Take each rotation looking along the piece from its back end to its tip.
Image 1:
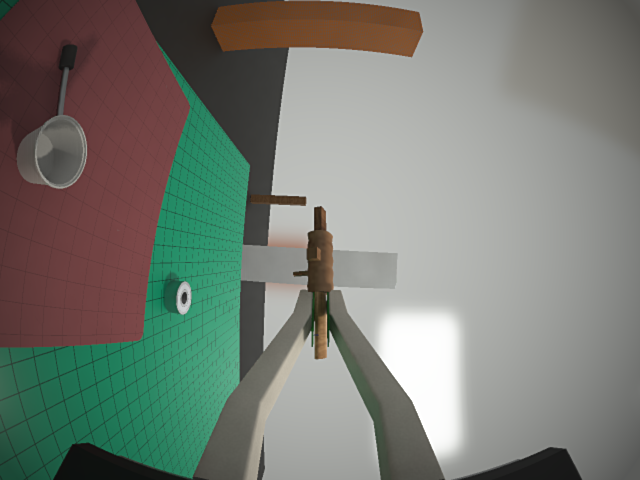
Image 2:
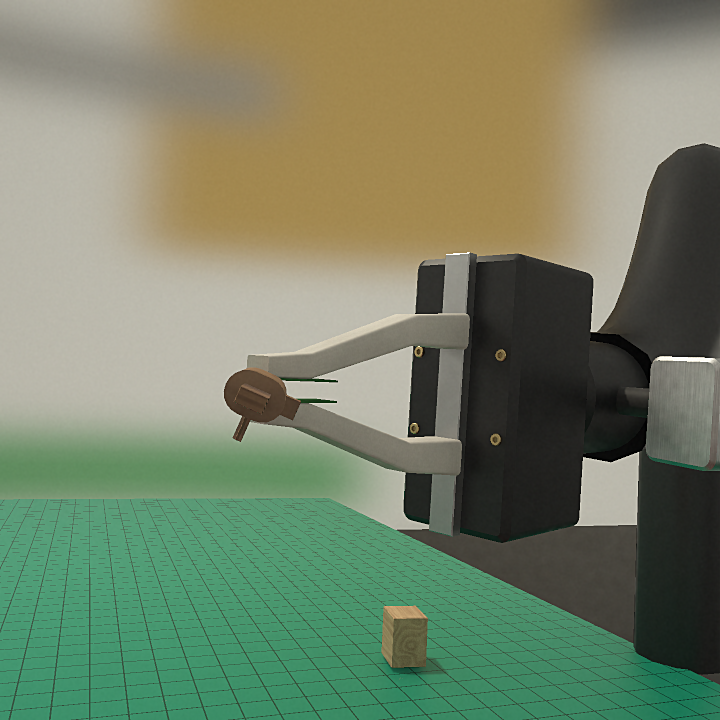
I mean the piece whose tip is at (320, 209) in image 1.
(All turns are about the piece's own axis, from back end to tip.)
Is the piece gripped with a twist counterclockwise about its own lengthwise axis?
yes
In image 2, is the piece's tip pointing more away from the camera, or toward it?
toward
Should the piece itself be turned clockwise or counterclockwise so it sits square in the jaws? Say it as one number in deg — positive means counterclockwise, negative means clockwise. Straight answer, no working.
-20
